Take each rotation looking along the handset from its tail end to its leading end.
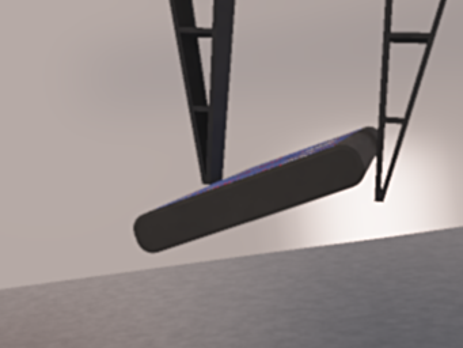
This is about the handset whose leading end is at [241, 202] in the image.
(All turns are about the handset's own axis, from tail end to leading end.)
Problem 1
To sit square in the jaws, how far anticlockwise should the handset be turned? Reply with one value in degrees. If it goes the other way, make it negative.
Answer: 25
